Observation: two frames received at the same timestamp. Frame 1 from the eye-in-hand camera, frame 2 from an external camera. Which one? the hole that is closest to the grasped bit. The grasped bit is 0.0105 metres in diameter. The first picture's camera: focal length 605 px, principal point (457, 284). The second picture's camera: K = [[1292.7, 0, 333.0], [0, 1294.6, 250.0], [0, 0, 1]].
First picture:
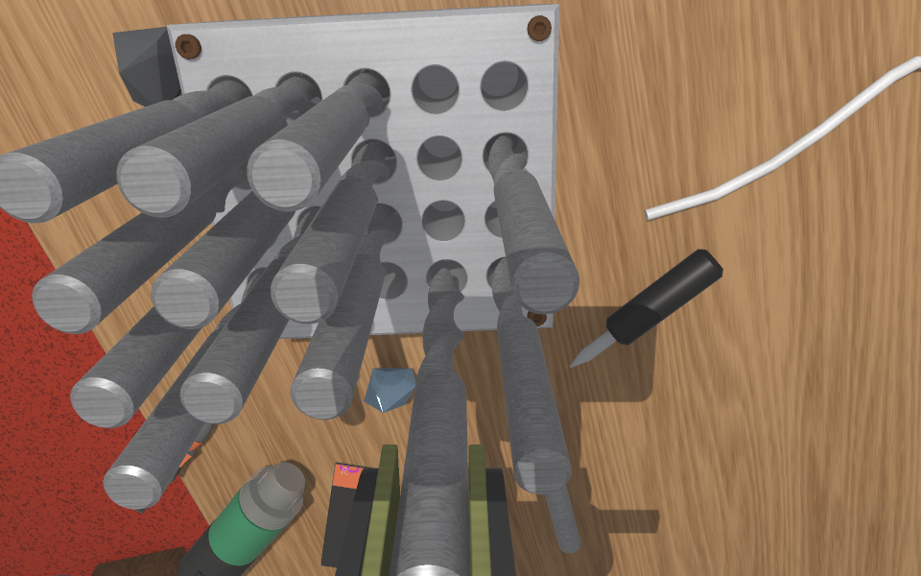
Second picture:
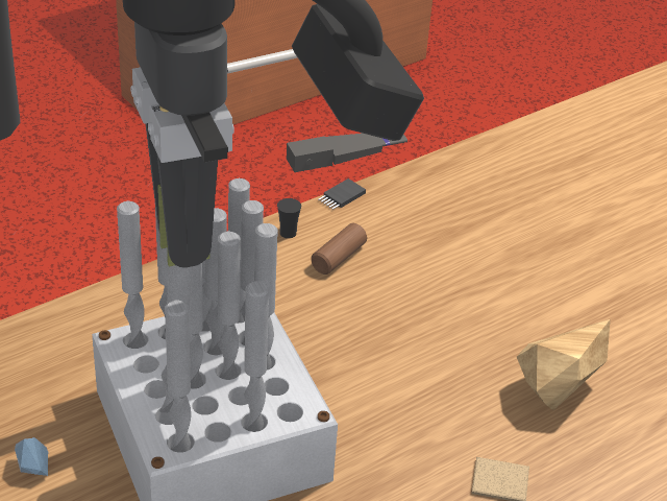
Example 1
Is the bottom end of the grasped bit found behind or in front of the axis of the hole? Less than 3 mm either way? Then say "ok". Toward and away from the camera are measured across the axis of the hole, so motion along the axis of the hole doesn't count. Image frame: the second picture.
ok

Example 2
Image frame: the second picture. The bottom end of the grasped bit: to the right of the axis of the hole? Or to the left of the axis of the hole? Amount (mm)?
right, 0.4 mm

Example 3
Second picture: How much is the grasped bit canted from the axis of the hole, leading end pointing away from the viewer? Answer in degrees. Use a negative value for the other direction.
-1.3

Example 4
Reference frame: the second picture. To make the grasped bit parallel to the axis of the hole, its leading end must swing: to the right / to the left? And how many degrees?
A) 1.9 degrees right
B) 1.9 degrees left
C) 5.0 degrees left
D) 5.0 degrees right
D
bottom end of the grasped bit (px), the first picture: (446, 283)
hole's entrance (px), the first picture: (446, 278)
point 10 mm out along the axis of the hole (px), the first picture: (446, 292)
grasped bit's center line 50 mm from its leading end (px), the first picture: (442, 357)
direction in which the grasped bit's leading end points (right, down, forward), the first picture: [0.00, -0.34, 0.94]
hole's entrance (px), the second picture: (168, 414)
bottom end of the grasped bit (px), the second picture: (169, 408)
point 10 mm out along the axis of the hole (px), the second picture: (168, 400)
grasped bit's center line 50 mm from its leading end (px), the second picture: (175, 332)
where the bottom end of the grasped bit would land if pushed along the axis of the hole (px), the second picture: (169, 414)
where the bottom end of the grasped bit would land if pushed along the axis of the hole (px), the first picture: (446, 277)
